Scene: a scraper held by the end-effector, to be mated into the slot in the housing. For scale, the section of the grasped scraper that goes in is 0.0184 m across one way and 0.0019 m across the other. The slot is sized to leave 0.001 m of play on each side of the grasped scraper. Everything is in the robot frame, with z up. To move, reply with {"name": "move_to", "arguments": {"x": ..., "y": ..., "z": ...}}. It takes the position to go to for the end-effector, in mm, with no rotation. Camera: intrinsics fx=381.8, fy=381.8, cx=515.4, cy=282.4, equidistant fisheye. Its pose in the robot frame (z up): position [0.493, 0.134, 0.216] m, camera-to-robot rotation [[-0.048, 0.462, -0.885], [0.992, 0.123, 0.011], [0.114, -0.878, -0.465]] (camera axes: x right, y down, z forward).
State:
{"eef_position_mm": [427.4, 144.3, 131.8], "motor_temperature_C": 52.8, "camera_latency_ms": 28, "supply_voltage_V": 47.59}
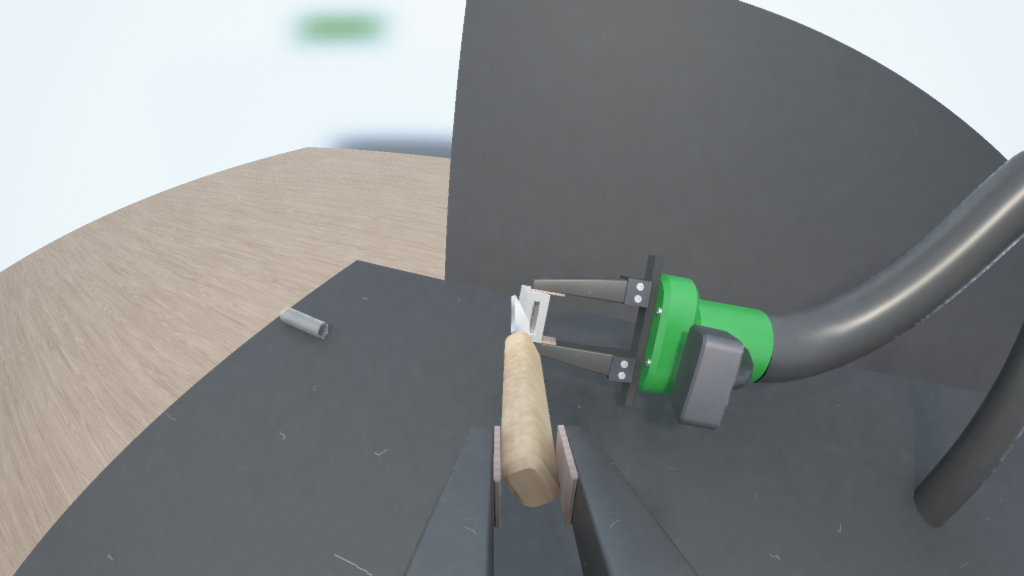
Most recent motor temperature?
52.8 C
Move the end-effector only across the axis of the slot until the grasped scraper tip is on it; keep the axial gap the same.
{"name": "move_to", "arguments": {"x": 429.9, "y": 155.5, "z": 123.5}}
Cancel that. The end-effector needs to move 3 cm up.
{"name": "move_to", "arguments": {"x": 427.4, "y": 144.3, "z": 161.8}}
